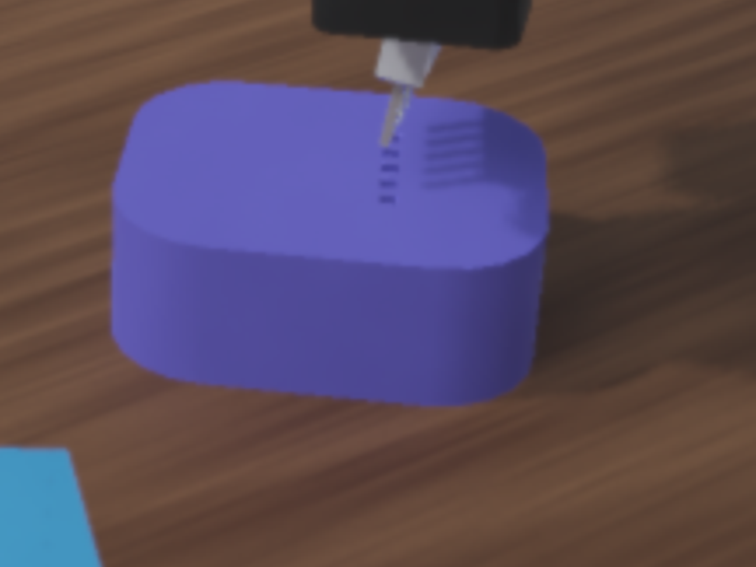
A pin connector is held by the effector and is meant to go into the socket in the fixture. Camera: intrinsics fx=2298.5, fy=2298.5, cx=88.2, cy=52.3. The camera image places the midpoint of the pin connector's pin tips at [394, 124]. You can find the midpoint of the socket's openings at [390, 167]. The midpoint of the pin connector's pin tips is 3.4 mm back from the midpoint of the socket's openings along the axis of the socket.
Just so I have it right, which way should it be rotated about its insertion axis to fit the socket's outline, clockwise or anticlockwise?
Anticlockwise

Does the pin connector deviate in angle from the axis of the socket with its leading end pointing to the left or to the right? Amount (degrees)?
Left, 8.8 degrees

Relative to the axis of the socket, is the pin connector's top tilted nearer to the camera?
No

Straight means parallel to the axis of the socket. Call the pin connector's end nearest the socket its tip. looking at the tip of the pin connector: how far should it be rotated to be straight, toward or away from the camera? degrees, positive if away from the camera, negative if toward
+7.6°

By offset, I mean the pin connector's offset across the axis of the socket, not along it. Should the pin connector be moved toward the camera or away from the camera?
toward the camera

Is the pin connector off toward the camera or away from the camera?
away from the camera
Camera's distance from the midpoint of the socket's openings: 18.5 cm
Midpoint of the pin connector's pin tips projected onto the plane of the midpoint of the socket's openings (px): [392, 160]
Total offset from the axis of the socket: 1.0 mm
